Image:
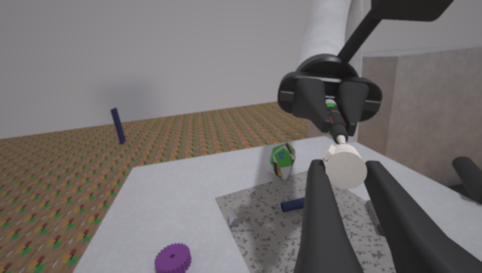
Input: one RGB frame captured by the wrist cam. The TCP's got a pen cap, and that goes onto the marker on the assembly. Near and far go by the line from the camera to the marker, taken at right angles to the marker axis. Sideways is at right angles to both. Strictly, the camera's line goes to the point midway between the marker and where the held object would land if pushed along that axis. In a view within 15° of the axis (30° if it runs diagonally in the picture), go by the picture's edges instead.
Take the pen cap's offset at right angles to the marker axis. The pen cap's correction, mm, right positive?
1.7 mm

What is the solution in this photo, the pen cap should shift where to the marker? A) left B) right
B

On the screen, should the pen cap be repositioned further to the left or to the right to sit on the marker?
It should be repositioned further to the right.

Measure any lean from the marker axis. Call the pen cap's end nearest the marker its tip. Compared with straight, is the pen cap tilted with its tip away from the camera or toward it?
It's tilted with its tip away from the camera.

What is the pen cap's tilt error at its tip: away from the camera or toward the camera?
The tip is off by 25° away from the camera.

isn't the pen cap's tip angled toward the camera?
no

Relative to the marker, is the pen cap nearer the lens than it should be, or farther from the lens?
Nearer

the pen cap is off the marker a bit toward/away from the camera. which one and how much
toward, 1.8 mm

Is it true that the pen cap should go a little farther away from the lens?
Yes
